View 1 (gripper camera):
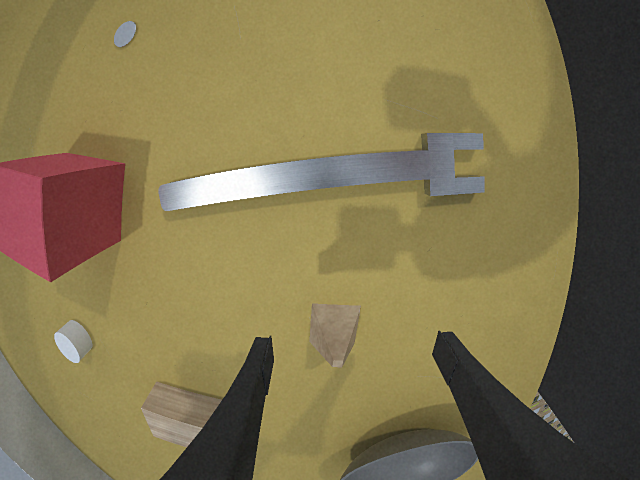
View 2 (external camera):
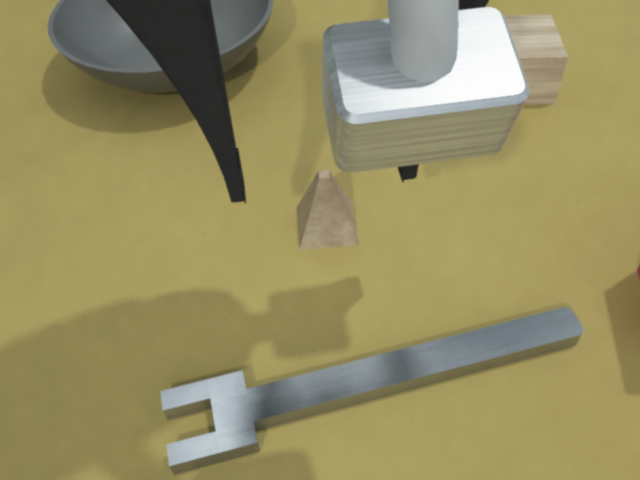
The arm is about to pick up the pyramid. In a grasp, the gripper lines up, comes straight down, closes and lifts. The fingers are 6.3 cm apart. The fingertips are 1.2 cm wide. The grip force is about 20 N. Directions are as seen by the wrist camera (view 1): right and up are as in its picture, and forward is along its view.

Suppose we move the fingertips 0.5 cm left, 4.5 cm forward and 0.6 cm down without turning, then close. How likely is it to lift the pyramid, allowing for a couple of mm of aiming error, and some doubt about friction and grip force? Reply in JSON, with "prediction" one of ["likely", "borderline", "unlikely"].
{"prediction": "borderline"}

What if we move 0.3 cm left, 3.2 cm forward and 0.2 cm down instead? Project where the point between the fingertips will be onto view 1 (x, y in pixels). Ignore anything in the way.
(342, 326)

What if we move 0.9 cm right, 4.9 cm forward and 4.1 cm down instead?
(359, 380)

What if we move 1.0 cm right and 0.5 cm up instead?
(383, 335)

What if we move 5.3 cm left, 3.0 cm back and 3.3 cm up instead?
(174, 267)
